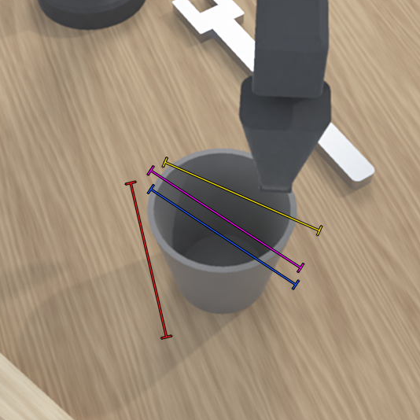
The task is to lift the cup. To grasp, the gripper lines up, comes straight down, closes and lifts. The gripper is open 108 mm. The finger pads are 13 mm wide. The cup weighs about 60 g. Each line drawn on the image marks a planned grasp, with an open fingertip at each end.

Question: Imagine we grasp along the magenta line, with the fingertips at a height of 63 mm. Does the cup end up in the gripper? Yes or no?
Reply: Yes
